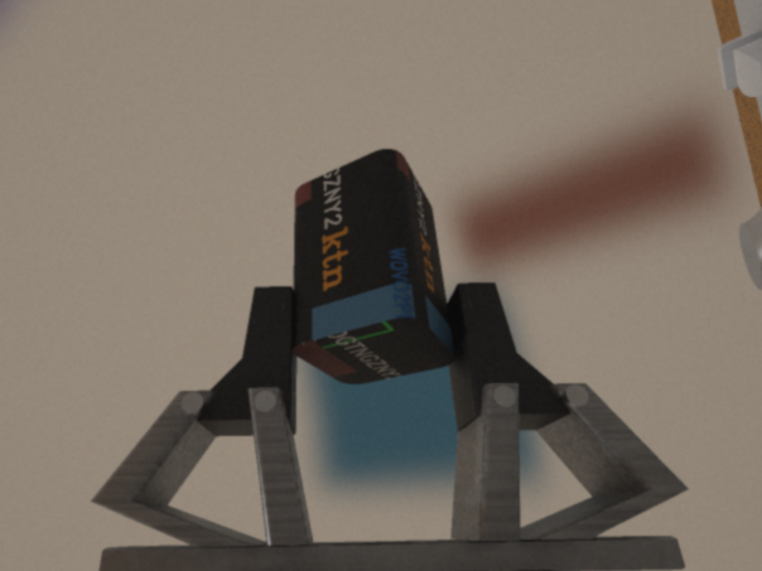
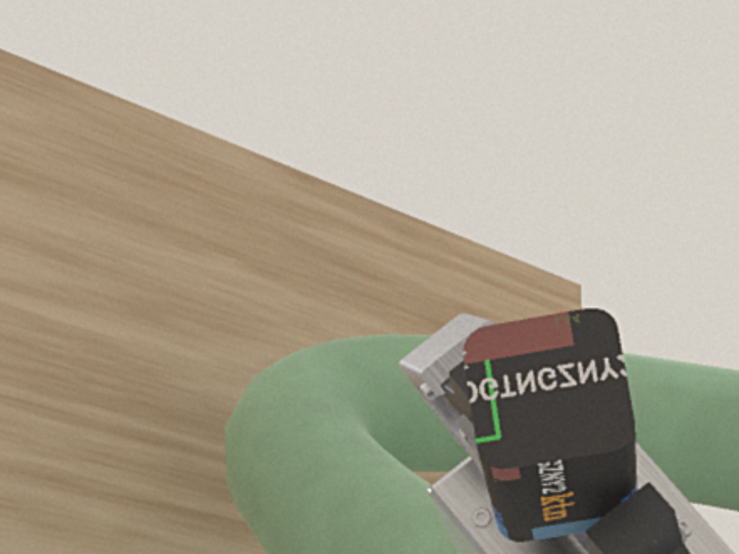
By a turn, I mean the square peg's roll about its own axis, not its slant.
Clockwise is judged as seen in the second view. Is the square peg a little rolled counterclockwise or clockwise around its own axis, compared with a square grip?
clockwise

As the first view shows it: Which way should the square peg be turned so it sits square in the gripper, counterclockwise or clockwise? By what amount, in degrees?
clockwise, 30 deg

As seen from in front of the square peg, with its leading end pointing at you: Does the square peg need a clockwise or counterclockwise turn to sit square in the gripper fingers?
counterclockwise
